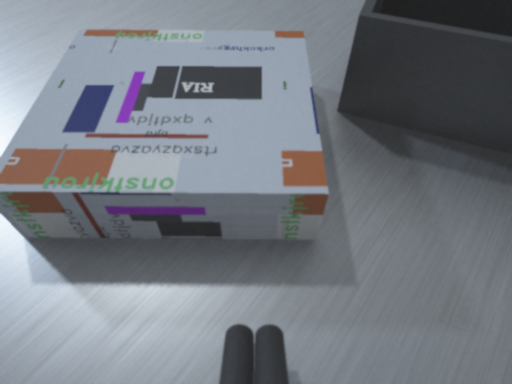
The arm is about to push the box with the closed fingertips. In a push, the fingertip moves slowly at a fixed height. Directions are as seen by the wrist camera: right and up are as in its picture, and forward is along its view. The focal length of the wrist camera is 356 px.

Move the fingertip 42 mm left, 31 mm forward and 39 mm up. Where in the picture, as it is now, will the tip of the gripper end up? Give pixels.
[137, 192]

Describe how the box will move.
It slides, and turns clockwise by about 10° (seen from above).
